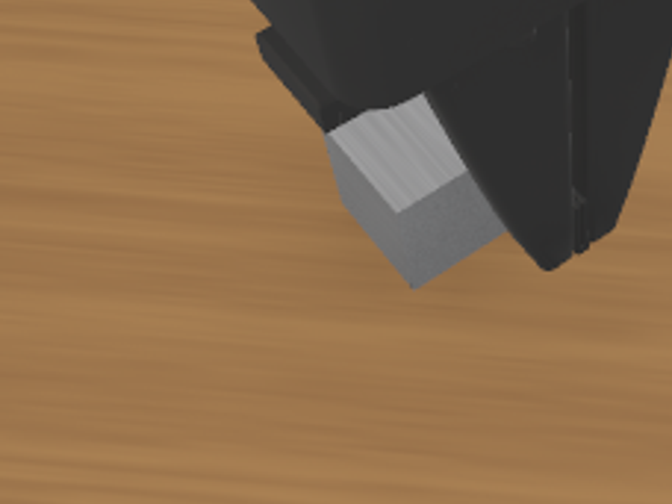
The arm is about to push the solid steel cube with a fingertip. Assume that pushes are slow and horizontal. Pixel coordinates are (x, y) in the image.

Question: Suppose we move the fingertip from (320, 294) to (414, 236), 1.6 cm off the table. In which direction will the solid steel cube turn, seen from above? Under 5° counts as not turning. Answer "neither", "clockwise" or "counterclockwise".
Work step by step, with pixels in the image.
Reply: In the image, it goes mostly right.
The center of mass is at (426, 172). Projected to the push's height, it's at (424, 166).
The push's line passes below the center of mass.
Pushing right, below the center of mass, turns it counterclockwise.
Answer: counterclockwise
